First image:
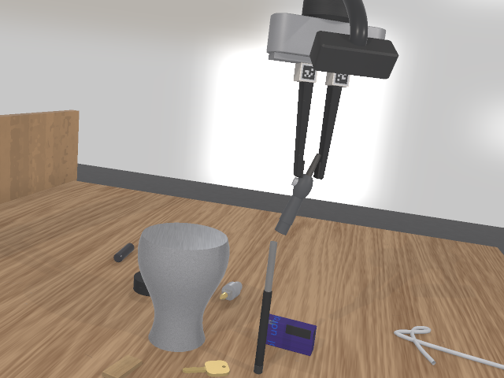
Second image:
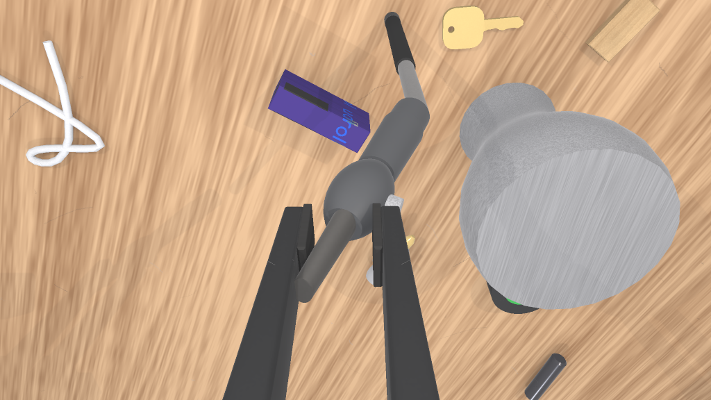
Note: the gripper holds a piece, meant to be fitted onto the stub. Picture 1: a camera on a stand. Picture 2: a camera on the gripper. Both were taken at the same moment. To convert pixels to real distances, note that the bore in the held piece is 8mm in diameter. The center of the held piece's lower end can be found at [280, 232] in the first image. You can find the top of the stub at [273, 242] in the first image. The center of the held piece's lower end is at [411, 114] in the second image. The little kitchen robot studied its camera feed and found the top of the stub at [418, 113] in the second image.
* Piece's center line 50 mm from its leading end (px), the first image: [302, 187]
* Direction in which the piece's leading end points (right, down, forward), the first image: [-0.44, 0.90, 0.06]
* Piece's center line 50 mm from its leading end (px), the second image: [361, 195]
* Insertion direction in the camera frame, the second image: [-0.01, -0.54, 0.84]
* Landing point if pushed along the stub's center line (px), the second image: [408, 101]
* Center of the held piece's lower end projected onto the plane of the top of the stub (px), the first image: [278, 243]

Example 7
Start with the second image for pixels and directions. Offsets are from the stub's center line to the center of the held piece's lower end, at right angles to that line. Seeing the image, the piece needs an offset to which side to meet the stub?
The right

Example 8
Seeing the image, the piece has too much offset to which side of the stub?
The left

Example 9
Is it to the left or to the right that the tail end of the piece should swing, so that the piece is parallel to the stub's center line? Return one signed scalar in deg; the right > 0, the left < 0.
21

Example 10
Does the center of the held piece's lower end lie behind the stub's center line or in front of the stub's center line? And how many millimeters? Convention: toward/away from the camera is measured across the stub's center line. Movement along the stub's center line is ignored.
In front, 5.6 mm

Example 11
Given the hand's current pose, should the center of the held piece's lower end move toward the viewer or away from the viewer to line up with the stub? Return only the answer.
Away
